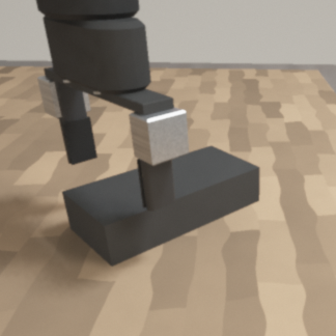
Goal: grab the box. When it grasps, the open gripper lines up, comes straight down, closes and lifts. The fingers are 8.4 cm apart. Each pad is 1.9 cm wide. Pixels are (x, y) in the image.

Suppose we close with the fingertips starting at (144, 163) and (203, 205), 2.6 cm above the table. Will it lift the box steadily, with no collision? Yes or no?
Yes
